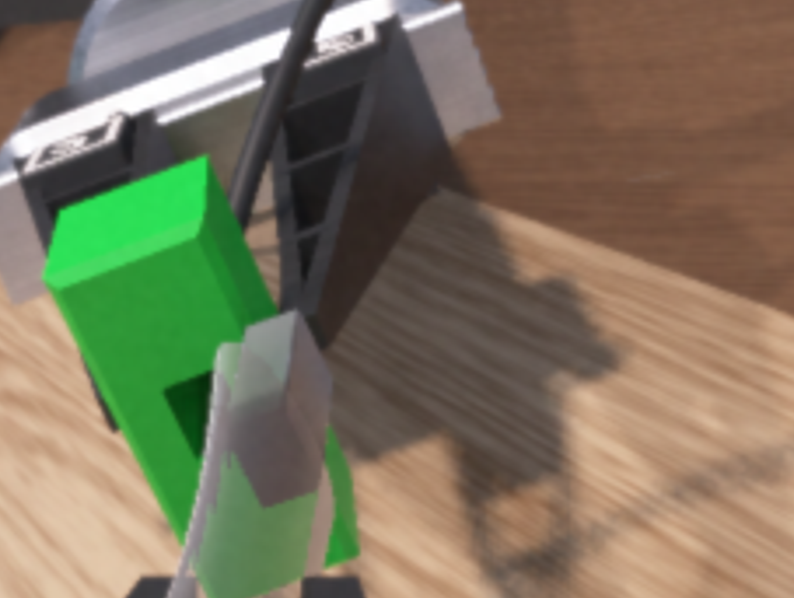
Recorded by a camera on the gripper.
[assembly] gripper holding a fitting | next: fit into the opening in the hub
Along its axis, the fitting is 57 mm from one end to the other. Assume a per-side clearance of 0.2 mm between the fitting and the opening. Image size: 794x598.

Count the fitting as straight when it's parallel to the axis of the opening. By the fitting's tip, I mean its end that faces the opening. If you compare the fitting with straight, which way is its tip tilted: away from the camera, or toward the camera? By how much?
Toward the camera, 2 degrees
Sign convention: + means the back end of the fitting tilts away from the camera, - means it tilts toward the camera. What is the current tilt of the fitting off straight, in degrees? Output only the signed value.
+2
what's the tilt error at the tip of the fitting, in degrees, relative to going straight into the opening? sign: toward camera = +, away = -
+2°
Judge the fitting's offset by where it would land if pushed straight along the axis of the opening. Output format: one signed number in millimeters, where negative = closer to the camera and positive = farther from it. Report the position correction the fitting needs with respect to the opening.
8.3
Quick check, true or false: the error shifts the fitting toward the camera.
True
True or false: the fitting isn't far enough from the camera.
True
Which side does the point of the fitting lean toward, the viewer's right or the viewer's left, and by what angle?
The viewer's right, 6°
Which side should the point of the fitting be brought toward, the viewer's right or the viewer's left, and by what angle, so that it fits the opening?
The viewer's left, 6°
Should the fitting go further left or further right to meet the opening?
left
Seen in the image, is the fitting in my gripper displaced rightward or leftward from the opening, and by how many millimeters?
Rightward, 8.6 mm
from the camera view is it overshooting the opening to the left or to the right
to the right
